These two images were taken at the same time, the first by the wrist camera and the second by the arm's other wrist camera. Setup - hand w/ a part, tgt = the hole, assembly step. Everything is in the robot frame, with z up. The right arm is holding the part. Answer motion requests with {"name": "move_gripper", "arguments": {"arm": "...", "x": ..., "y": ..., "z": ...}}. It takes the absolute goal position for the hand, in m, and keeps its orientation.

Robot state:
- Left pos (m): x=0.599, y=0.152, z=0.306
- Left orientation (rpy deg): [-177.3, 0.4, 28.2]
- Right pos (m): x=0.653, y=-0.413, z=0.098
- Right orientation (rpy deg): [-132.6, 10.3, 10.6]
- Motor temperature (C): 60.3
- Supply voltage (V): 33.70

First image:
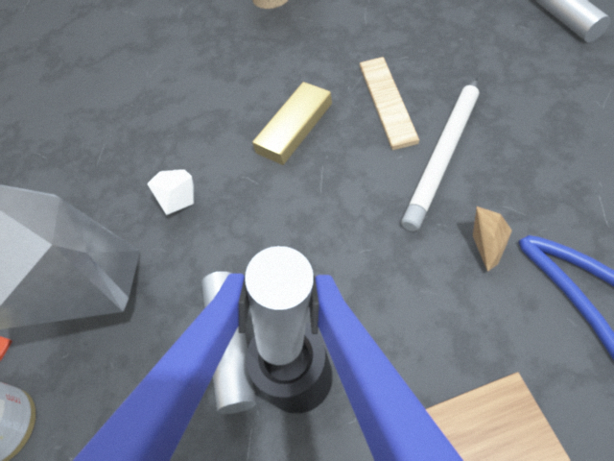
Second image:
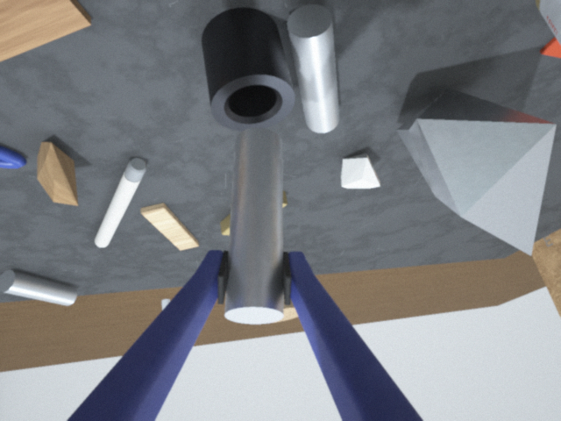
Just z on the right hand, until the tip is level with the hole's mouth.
{"name": "move_gripper", "arguments": {"arm": "right", "x": 0.653, "y": -0.413, "z": 0.081}}

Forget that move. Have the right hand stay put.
{"name": "move_gripper", "arguments": {"arm": "right", "x": 0.653, "y": -0.413, "z": 0.098}}
